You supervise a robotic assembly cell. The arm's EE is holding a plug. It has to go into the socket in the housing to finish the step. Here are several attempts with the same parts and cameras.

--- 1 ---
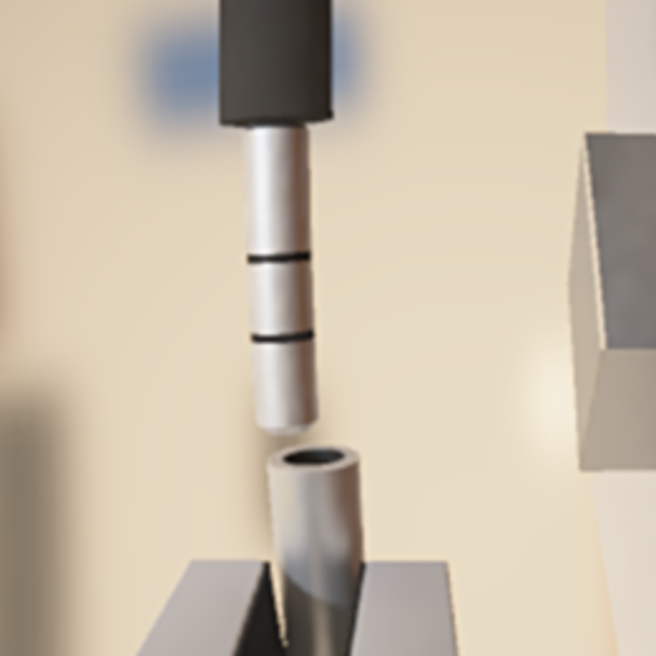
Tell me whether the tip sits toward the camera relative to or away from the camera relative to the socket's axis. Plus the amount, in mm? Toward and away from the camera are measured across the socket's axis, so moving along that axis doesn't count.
toward, 7 mm
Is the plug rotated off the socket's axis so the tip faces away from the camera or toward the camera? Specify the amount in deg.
0°
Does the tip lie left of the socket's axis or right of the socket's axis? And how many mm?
left, 2 mm
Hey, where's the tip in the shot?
(288, 428)
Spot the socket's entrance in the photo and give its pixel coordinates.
(313, 457)

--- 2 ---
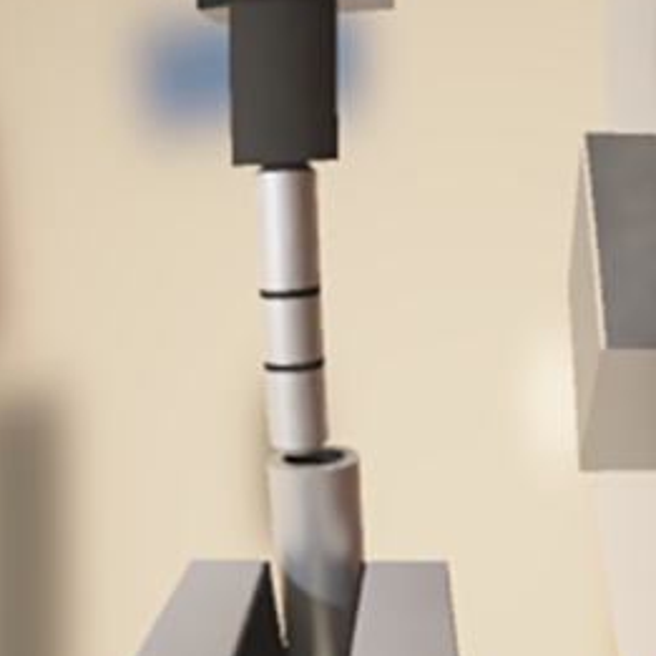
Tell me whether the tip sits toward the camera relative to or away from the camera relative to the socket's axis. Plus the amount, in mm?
toward, 1 mm
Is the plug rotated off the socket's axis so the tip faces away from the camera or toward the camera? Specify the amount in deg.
away, 2°
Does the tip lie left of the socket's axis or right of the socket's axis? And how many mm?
left, 1 mm
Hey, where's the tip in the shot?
(300, 448)
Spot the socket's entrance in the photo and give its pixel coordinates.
(313, 457)

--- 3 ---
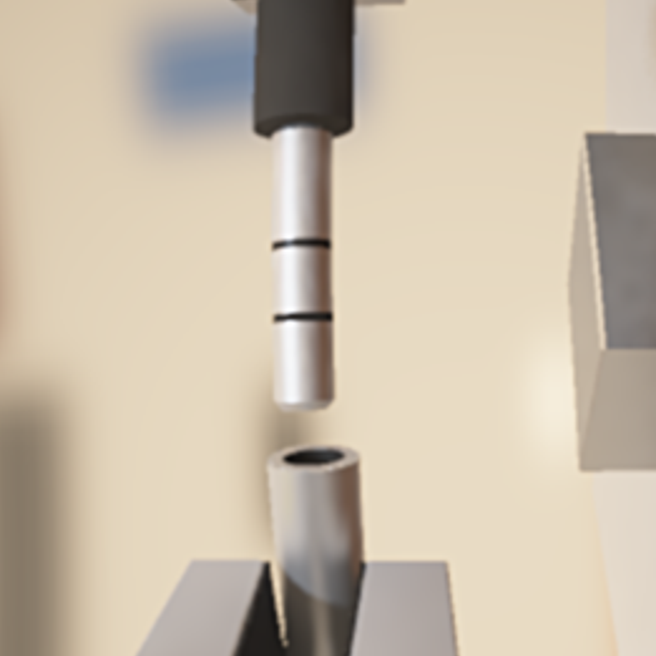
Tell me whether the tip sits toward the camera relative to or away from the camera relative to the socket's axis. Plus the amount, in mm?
toward, 2 mm
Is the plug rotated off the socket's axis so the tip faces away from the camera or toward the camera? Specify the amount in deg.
toward, 11°
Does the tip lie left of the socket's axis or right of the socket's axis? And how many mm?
left, 1 mm
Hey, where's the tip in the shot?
(305, 410)
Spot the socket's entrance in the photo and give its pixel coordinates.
(313, 457)
